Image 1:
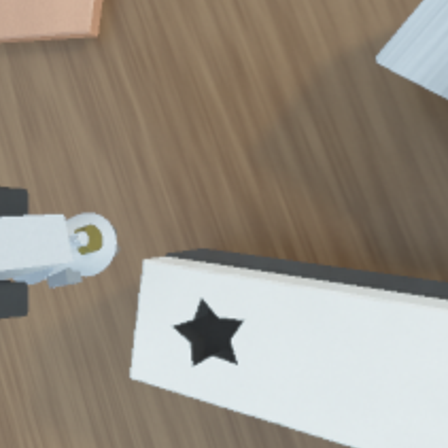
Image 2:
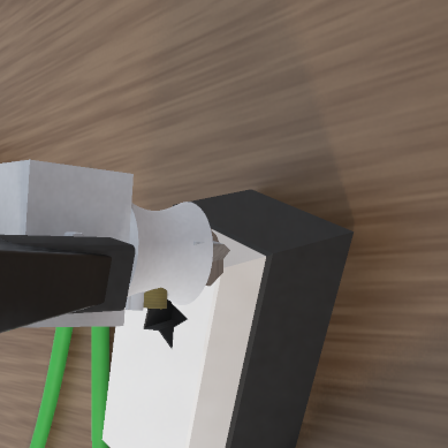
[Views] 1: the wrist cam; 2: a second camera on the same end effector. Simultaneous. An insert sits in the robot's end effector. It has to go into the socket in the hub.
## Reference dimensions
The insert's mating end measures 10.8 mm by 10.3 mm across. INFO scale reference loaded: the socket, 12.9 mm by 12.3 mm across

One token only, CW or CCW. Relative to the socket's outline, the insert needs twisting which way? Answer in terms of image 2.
CW

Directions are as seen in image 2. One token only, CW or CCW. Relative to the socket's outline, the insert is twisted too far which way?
CCW

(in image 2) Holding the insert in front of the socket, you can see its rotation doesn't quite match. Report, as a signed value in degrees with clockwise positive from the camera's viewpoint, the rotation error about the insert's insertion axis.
-20 degrees

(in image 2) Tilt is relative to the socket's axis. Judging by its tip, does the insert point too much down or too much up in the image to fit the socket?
down

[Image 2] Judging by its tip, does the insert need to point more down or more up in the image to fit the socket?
up

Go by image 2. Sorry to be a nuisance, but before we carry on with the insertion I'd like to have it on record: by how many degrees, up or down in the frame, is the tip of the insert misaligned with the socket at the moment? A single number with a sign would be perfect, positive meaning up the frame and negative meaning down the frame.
-12°

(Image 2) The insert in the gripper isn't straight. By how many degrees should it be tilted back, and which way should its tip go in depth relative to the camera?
5°, tip toward the camera

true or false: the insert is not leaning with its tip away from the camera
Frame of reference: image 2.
false

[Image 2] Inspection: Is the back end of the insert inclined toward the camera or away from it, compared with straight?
The back end is inclined 5° toward the camera.

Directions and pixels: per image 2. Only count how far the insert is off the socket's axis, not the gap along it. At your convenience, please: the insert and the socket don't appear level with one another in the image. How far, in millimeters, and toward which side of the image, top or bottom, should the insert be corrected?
Toward the bottom, 7 mm

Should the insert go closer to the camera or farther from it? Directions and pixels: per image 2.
Farther

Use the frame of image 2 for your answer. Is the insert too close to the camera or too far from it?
Too close
